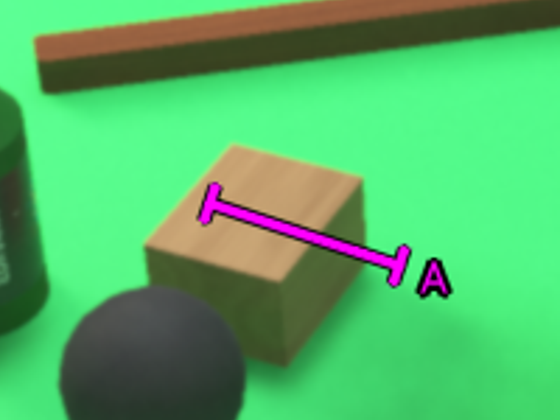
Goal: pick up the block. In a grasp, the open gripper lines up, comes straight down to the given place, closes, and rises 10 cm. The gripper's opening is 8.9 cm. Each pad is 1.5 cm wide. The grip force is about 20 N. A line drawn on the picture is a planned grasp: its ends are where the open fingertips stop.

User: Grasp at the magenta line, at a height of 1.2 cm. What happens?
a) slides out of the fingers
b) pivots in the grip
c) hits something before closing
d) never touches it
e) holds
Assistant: e
